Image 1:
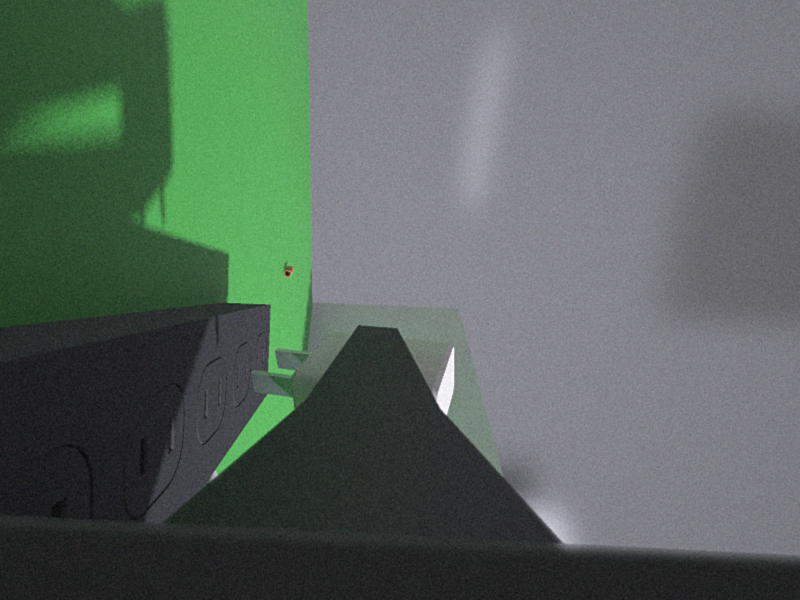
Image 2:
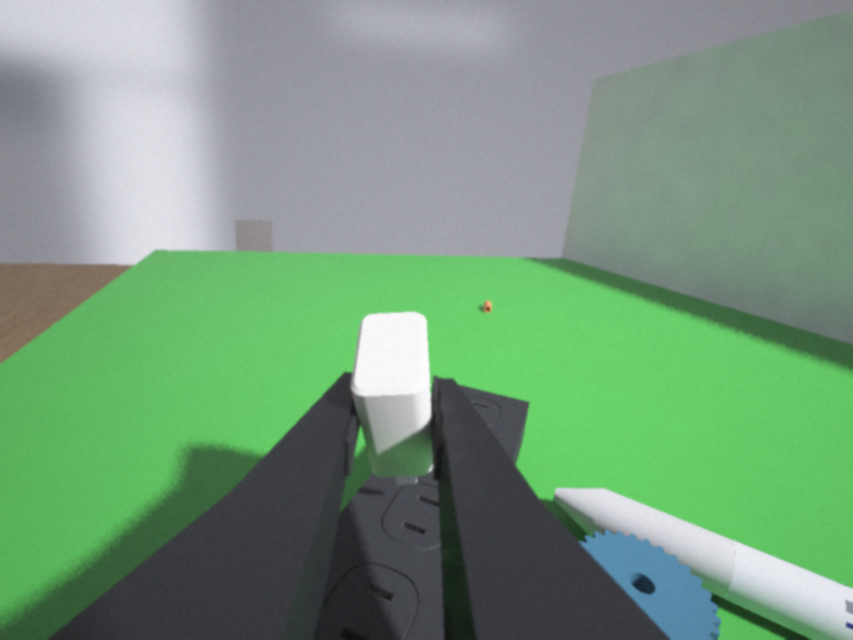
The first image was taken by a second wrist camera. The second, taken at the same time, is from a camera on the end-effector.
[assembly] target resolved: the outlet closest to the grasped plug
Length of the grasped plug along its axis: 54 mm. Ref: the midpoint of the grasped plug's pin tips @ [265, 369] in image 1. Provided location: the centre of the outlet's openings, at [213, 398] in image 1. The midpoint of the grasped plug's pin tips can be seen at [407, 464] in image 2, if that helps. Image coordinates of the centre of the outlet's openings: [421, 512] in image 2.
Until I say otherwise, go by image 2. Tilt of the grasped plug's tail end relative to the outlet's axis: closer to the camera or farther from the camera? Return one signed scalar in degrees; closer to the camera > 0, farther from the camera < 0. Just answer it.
23

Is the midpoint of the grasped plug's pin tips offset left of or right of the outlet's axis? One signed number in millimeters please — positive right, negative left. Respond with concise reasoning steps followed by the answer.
Leading end at [407, 464], outlet at [421, 512]
Gap along the axis ≈ 13.2 mm
Pushed straight in, it lands at [404, 497]
Its miss has a component of 18.1 px left
Scale that way ≈ 3.03 px/mm
Offset = 18.1 / 3.03 = 6.0 mm
So: -6.0

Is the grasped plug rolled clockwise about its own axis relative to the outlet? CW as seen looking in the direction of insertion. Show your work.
Across its leading end, its midline runs from [397, 464] to [416, 463]
Matched to the outlet, that would run from [398, 461] to [416, 467]
So it's rolled about 23° counterclockwise
So: no

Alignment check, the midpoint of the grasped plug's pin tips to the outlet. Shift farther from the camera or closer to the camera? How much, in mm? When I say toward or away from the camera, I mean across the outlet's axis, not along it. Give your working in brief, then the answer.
Image 2: leading end at [407, 464], outlet at [421, 512]
Image 1: leading end at [265, 369], outlet at [213, 398]
Let g be the gap along the axis, d the offset away from image 2's camera, and s the offset to the right in image 2
s ≈ -6.0 mm
In image 2 it looks 13.9 mm out along the axis: 0.73 g + 0.68 d + 0.02 s = 13.9
In image 1 it looks 13.3 mm out along the axis: 0.97 g + 0.21 d + 0.14 s = 13.3
Solving: g = 13.2 mm, d = 6.5 mm
So: 6.5 mm closer

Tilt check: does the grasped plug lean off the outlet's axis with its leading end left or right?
right
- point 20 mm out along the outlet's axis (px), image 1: [286, 398]
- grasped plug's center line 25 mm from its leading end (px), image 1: [343, 379]
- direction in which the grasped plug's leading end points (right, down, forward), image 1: [-0.96, -0.07, 0.27]
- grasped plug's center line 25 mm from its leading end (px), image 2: [400, 418]
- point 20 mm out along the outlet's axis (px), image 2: [426, 460]
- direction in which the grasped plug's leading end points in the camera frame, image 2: [0.05, 0.76, 0.65]
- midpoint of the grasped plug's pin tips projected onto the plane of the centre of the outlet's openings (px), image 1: [218, 368]
